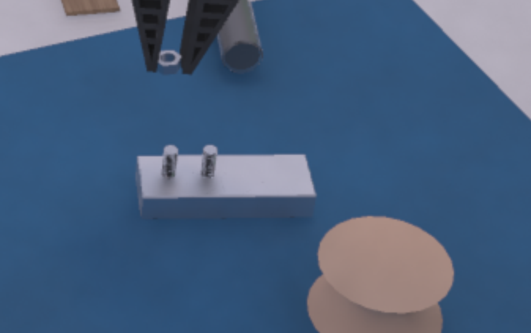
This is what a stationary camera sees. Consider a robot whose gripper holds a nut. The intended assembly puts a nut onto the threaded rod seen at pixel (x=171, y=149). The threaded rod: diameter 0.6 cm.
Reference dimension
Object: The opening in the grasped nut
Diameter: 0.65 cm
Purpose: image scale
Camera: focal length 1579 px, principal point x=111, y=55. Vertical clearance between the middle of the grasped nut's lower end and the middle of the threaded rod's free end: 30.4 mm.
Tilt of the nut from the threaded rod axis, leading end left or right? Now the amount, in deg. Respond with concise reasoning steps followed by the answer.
Leading end at x=168, y=67
10 mm back along its center line: x=167, y=48
If it were straight, that would be at x=170, y=48
The difference has a component of 2.4 px left
At about 2.48 px/mm, that's 2.4 / 2.48 = 1.0 mm
Its top leans asin(1.0 / 10) = 6° that way, so its leading end points right
=> right, 6°

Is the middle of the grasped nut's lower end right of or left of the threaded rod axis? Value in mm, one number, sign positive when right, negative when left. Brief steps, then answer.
Leading end at x=168, y=67, threaded rod at x=171, y=149
Gap along the axis ≈ 30.4 mm
Pushed straight on, it lands at x=162, y=125
Its miss has a component of 11.2 px left
Scale that way ≈ 2.41 px/mm
Offset = 11.2 / 2.41 = 4.6 mm
=> -4.6

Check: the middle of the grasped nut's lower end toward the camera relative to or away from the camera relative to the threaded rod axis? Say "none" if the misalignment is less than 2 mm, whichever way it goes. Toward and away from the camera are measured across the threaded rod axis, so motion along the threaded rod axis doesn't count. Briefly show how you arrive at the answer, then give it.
Leading end at x=168, y=67, threaded rod at x=171, y=149
Gap along the axis ≈ 30.4 mm
Pushed straight on, it lands at x=162, y=125
Its miss has a component of 23.5 px away from the camera
Scale that way ≈ 1.56 px/mm
Offset = 23.5 / 1.56 = 15.1 mm
=> away

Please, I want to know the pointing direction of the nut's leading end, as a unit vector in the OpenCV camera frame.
[0.04, 0.80, 0.61]
